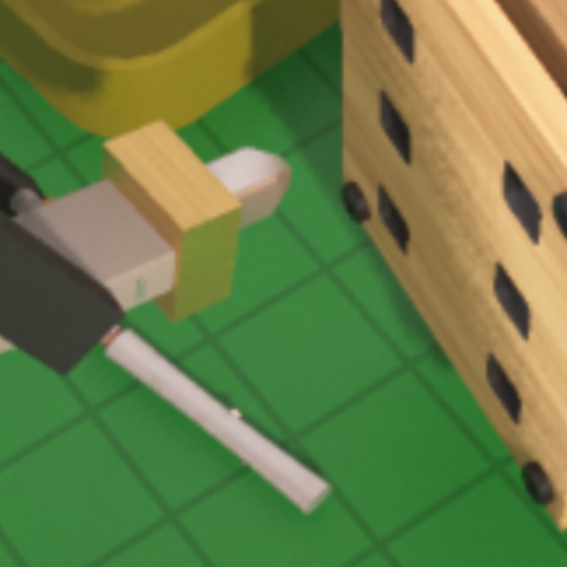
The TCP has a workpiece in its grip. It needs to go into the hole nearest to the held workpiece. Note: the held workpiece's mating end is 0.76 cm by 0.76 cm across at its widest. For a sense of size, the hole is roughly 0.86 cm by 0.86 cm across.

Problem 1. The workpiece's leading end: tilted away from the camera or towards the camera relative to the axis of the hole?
Away

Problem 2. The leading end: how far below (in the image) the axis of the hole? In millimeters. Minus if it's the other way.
-0.7

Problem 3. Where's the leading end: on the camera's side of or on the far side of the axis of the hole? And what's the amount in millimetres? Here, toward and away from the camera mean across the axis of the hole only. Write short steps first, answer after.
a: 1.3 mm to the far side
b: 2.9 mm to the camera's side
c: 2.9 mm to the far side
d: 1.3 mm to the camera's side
Leading end at (283, 170), hole at (395, 127)
Gap along the axis ≈ 16.3 mm
Pushed straight in, it lands at (387, 125)
Its miss has a component of 6.1 px away from the camera
Scale that way ≈ 2.1 px/mm
Offset = 6.1 / 2.1 = 2.9 mm
Final answer: c
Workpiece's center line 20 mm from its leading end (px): (163, 222)
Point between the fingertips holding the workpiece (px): (47, 273)
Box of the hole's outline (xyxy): [380, 86, 410, 168]
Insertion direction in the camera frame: [0.88, -0.39, 0.27]
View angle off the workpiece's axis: 60°
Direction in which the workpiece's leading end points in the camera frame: [0.78, -0.35, 0.51]
